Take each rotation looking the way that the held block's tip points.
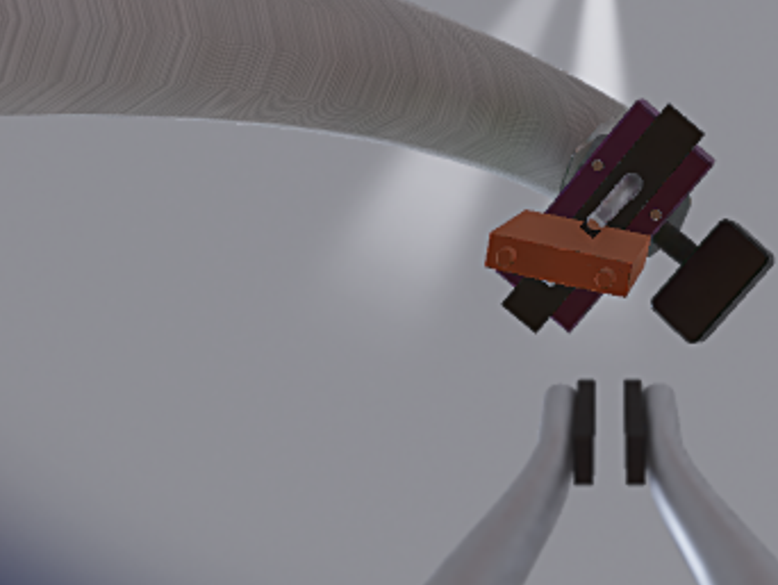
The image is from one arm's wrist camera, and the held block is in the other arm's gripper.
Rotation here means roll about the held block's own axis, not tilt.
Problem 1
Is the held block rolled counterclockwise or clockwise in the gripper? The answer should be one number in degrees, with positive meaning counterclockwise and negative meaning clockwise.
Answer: -28.8
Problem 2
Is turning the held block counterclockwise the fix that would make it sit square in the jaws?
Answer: Yes
